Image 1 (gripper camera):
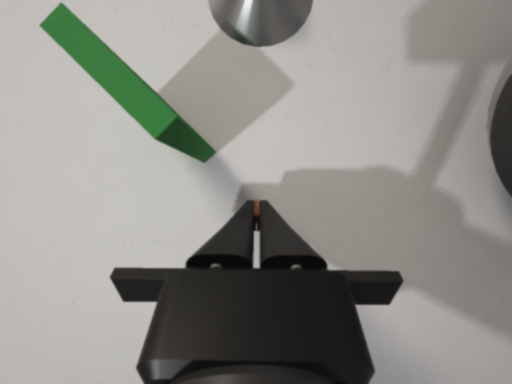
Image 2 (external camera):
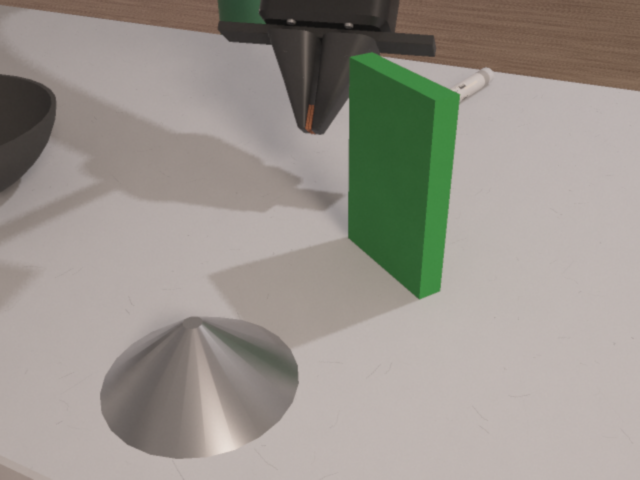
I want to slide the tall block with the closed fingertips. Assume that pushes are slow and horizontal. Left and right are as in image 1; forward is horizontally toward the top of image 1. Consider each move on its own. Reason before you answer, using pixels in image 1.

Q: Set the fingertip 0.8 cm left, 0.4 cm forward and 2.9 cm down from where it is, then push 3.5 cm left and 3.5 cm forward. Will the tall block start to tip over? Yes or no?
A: Center of mass: (156, 108)
Path: (245, 198) to (198, 151)
The push is 1.4 cm up, and the edge of the base is 3.3 cm past the center of mass.
Tipping takes table friction over about 2.4, and most tables have less.
Answer: No

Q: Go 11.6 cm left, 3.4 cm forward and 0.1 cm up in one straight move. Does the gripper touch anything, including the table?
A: Path of the gripper's tip: (257, 207) to (73, 153)
Height above the table: 4.3 cm to 4.4 cm
Nothing is in the way.
Answer: No

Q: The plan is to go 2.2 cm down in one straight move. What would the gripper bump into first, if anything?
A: Path of the gripper's tip: (257, 207) to (257, 205)
Height above the table: 4.3 cm to 2.1 cm
Nothing is in the way.
Answer: Nothing
